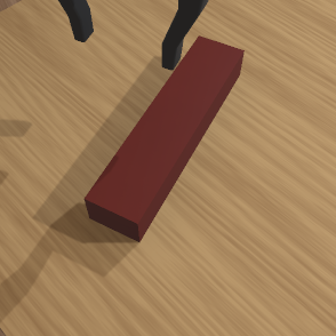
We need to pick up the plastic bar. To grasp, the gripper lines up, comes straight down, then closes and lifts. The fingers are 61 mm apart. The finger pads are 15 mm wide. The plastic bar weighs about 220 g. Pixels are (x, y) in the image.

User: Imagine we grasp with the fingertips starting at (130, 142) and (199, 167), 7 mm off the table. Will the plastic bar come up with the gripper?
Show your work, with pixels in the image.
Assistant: Way in: clear.
The fingers overlap it by 23 mm from their tips.
Width at the pads: 43 mm
Once gripped, the pads press on it head-on.
Weight: about 220 g
Center of mass: (172, 128), 21 mm horizontally from the middle of where it's gripped
The pads can hold that.
Answer: Yes
